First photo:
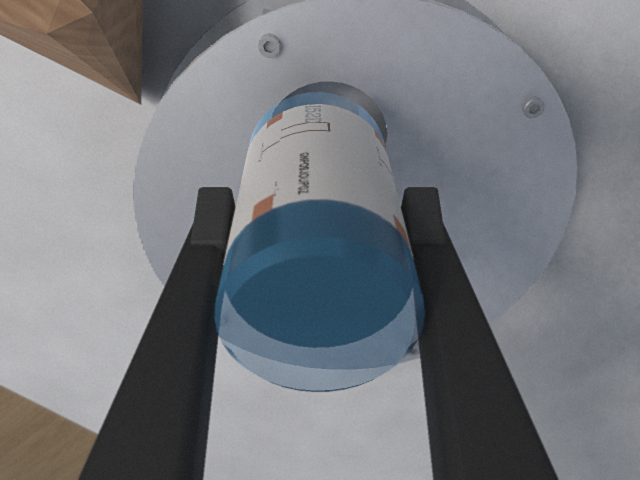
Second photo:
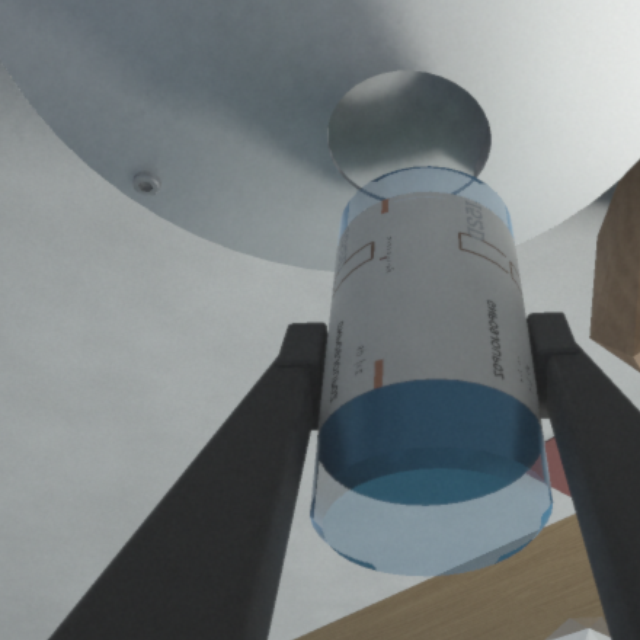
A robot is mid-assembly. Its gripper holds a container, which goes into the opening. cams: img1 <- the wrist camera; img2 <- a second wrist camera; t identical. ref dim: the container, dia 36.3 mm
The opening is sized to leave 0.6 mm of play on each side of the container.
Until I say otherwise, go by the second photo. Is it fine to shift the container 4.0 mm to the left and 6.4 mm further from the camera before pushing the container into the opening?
No. That move goes the wrong way. Move the container 4.0 mm to the left and 6.4 mm nearer to the camera. Then push it straight in.
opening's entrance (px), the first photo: [326, 140]
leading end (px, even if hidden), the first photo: [316, 155]
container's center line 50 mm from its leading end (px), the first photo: [318, 272]
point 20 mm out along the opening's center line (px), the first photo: [329, 172]
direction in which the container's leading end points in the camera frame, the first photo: [-0.01, -0.59, 0.81]
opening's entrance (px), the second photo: [409, 142]
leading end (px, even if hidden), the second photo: [426, 228]
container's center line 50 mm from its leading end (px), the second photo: [430, 433]
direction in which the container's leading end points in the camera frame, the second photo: [-0.06, -0.65, 0.76]
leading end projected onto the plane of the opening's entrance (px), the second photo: [426, 165]
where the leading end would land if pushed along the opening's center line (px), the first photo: [314, 120]
